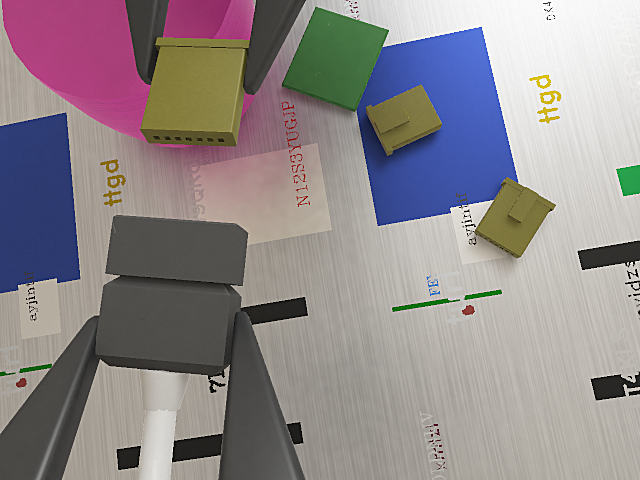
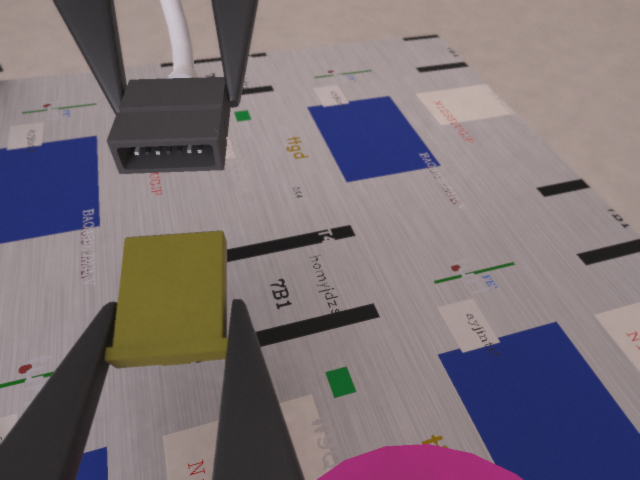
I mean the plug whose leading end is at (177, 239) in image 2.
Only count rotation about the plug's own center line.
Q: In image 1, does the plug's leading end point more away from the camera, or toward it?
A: Toward
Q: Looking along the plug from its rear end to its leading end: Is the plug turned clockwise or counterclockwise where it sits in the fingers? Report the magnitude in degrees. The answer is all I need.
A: Clockwise, 1°
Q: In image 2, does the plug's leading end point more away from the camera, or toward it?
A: Away
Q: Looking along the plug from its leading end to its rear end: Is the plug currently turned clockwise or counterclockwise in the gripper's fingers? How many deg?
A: Counterclockwise, 1°
